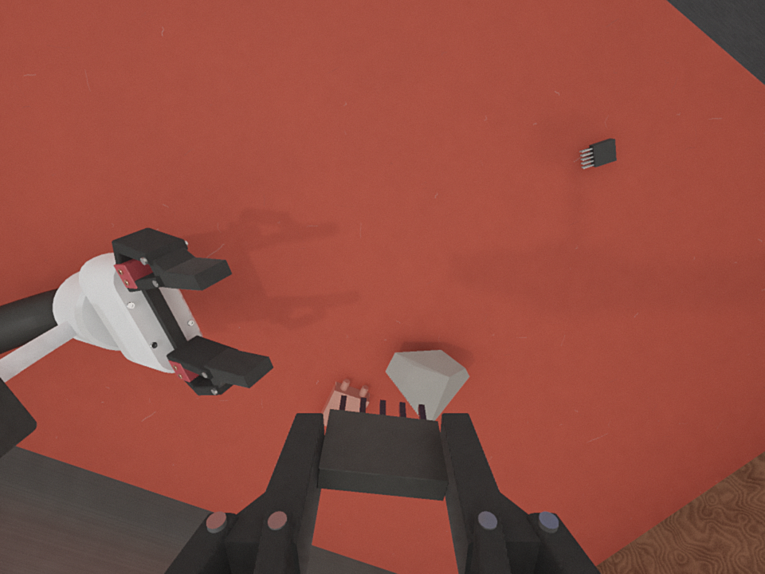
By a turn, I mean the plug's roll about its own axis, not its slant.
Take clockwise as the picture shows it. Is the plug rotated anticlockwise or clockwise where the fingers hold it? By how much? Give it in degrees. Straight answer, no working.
Clockwise, 8°
